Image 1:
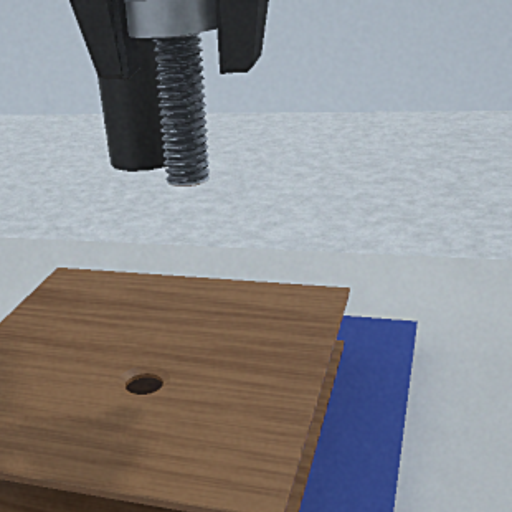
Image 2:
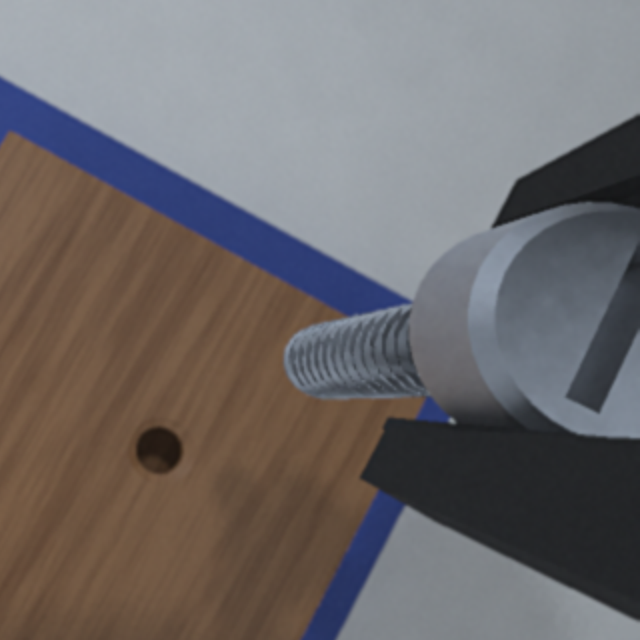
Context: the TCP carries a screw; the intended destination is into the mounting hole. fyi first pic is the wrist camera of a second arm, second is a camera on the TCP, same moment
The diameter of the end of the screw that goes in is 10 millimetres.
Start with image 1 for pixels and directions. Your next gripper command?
Swing the screw's back end 2° toward the camera, pivoting on its tip. Move the screw 15.5 mm left. Then guide it straight in.
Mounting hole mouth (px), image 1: [143, 380]
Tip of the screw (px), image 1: [188, 180]
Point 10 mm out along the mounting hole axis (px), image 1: [139, 347]
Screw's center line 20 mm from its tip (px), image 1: [180, 75]
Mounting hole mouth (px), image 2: [161, 450]
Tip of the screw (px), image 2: [319, 361]
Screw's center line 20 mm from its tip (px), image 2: [449, 346]
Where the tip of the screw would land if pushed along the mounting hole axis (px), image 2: [168, 380]
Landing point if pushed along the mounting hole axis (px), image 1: [199, 373]
